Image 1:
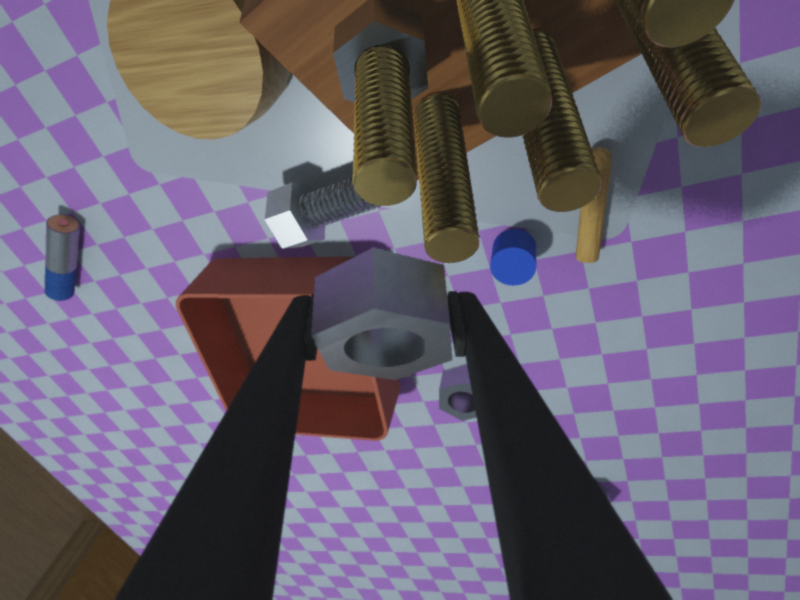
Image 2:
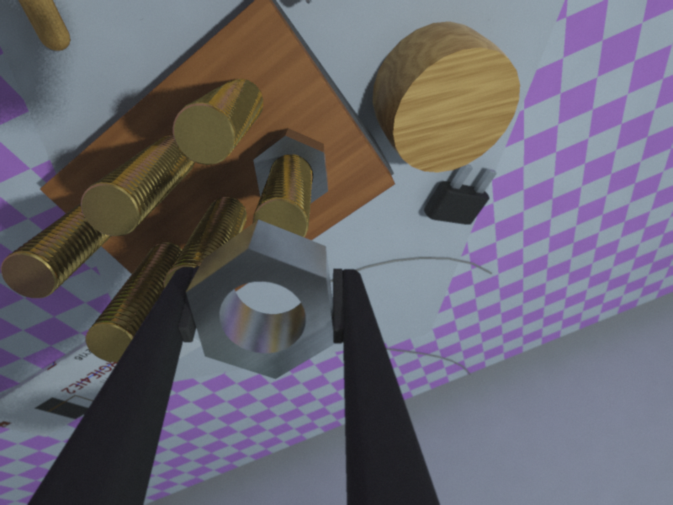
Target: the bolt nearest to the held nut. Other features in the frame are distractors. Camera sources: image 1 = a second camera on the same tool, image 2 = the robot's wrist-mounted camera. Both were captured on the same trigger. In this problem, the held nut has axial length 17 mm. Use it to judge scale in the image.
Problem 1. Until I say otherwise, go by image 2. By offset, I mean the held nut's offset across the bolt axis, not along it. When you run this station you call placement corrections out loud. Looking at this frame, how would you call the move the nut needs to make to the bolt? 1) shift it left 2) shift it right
1
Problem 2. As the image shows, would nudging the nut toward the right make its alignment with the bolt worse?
Yes
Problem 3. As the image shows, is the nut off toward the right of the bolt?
Yes
